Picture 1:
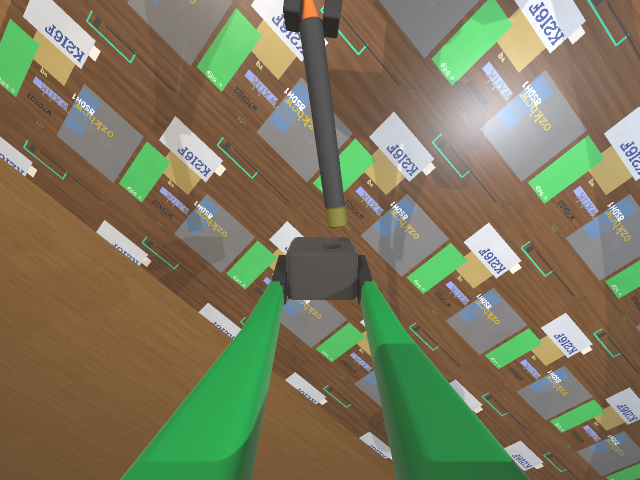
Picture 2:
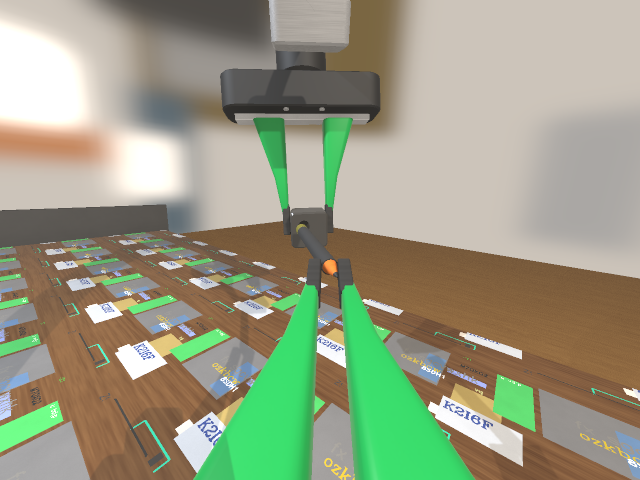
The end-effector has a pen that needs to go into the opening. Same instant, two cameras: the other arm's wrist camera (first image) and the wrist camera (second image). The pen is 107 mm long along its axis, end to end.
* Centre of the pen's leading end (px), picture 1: (337, 226)
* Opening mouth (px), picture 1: (331, 246)
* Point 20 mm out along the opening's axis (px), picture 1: (331, 209)
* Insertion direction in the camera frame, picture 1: [0.00, 0.97, 0.24]
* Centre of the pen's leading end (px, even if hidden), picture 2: (301, 229)
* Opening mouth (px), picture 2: (304, 226)
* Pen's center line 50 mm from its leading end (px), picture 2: (313, 245)
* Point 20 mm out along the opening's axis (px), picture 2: (305, 231)
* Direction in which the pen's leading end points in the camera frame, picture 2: [-0.26, -0.28, 0.92]
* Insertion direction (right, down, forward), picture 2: [-0.11, -0.30, 0.95]
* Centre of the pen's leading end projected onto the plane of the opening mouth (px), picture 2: (300, 226)
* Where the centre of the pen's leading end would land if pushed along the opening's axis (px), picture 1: (337, 246)
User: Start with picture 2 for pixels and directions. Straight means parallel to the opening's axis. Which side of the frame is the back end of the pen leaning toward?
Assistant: Right
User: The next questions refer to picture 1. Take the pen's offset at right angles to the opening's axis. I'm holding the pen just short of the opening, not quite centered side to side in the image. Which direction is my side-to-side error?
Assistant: Rightward.
